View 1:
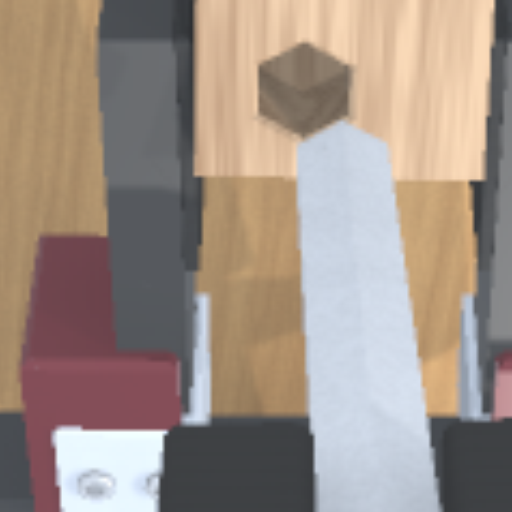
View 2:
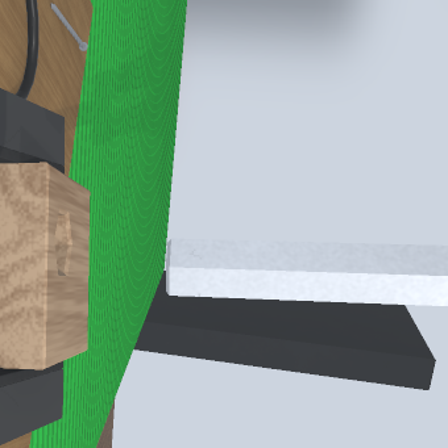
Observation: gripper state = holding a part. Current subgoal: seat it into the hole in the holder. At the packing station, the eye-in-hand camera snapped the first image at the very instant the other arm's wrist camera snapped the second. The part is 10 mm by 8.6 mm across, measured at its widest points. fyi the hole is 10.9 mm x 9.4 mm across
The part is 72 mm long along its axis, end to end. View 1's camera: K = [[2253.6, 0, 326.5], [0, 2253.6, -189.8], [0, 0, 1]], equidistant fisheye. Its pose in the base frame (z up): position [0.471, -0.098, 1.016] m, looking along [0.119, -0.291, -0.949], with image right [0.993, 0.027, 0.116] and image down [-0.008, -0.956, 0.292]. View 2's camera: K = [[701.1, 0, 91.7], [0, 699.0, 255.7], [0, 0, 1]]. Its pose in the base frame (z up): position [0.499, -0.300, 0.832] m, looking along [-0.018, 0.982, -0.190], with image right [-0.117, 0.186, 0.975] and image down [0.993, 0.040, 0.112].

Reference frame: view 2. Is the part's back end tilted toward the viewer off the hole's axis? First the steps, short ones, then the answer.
If it were straight, the part would be seen about 85° from end-on
It's seen about 87° from end-on
Its back end leans 87 - 85 = 2° away from the viewer, so its tip points toward the viewer
Final answer: no
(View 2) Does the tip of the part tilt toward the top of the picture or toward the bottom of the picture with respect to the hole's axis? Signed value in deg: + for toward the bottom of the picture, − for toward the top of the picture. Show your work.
Tip at (167, 266)
30 mm back along its center line: (372, 273)
If it were straight, that would be at (373, 268)
The difference has a component of 4.4 px toward the bottom of the picture
At about 6.81 px/mm, that's 4.4 / 6.81 = 0.6 mm
Its back end leans asin(0.6 / 30) = 1° that way, so its tip points toward the top of the picture
Final answer: -1
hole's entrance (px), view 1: (303, 92)
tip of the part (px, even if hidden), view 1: (341, 165)
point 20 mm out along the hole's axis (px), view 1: (304, 181)
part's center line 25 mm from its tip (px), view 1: (353, 287)
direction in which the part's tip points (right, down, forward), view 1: [-0.03, -0.27, 0.96]
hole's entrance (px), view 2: (63, 242)
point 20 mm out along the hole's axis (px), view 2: (190, 243)
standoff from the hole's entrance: 16.5 mm
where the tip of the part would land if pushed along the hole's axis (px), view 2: (63, 265)
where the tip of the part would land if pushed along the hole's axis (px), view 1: (338, 93)
